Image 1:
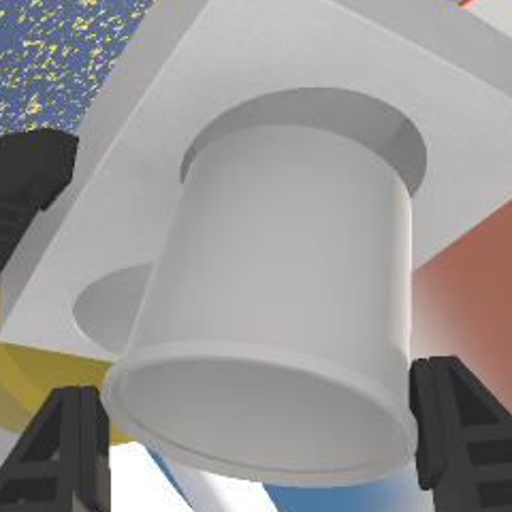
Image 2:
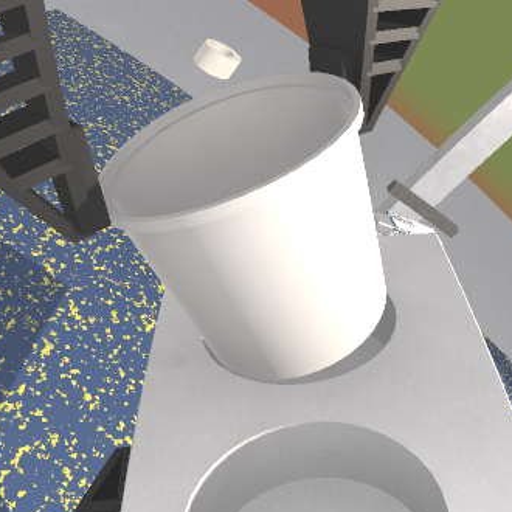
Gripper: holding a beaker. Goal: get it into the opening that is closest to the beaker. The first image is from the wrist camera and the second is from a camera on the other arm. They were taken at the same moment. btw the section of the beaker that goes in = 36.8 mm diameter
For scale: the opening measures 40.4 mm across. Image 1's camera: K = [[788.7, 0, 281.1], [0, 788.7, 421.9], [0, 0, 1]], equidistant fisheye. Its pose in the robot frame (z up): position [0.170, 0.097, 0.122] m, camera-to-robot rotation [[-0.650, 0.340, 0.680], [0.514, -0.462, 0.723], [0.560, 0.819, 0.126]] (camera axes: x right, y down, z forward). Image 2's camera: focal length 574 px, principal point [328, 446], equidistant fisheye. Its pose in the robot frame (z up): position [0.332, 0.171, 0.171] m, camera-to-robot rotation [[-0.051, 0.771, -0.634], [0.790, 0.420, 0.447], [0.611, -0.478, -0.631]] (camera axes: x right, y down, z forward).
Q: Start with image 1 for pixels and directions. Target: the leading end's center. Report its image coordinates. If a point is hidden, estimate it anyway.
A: [297, 204]
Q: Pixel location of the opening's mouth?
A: [304, 176]
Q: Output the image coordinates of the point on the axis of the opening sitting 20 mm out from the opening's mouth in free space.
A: [318, 278]
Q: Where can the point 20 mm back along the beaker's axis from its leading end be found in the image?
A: [278, 308]
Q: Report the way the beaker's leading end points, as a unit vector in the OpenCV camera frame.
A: [0.15, -0.91, 0.38]
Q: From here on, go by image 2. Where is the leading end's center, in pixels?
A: [294, 306]
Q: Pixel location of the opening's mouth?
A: [298, 316]
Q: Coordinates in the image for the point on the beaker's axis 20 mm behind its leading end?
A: [261, 228]
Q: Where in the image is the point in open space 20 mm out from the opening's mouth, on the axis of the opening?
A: [288, 232]
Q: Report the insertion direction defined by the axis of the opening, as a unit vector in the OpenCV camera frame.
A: [0.06, 0.64, 0.77]
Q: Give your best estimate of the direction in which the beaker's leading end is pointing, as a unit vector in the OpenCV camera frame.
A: [0.25, 0.51, 0.83]
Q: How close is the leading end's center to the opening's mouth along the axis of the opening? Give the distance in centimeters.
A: 0.45 cm
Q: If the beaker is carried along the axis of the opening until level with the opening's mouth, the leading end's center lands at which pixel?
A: [296, 323]
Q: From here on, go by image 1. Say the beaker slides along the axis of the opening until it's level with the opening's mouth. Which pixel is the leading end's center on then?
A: [294, 183]
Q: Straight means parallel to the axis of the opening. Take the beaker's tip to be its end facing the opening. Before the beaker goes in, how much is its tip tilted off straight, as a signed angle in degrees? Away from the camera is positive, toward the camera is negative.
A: +2°
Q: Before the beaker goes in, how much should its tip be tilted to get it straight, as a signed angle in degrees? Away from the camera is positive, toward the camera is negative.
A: -2°
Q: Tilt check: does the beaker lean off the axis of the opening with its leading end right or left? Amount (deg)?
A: Right, 13°
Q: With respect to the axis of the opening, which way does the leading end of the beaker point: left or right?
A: Right
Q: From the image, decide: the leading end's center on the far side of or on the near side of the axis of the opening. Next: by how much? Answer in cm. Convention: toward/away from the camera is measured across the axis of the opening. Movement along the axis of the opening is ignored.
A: Far side, 0.16 cm
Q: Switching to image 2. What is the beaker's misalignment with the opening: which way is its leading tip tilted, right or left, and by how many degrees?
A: Right, 12 degrees
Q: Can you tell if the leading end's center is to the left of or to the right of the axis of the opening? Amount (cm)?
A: Left, 0.05 cm
